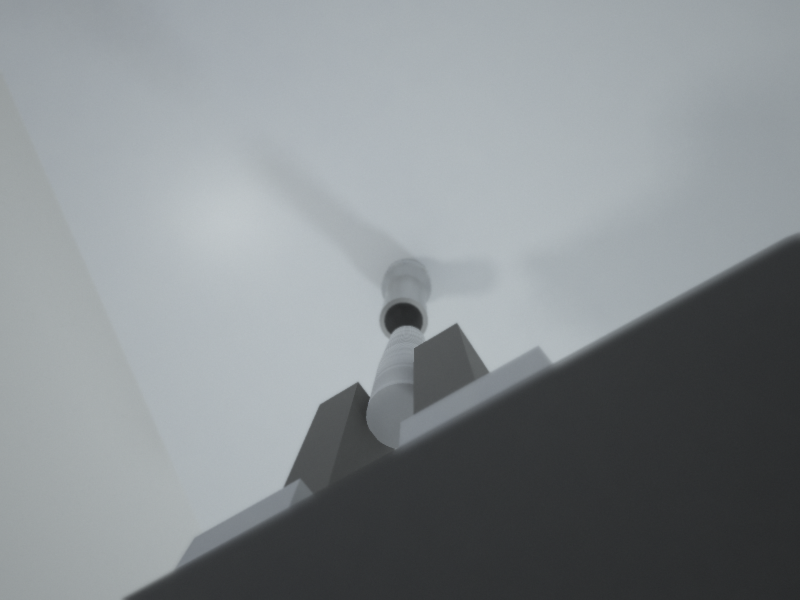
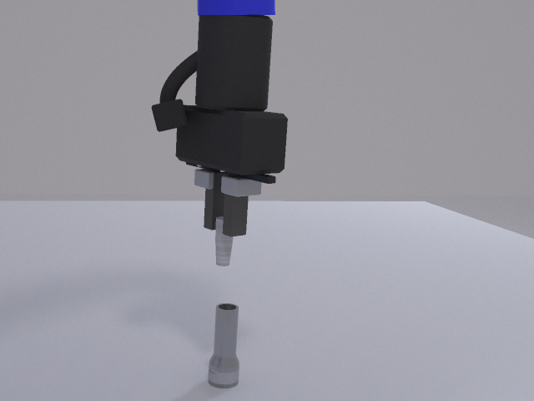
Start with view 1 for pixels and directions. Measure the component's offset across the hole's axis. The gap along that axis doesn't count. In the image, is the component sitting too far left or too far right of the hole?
Right
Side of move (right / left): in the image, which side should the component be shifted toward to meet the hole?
Left
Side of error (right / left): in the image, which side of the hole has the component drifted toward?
Right
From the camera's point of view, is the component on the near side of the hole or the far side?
The near side.
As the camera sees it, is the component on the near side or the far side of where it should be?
the near side
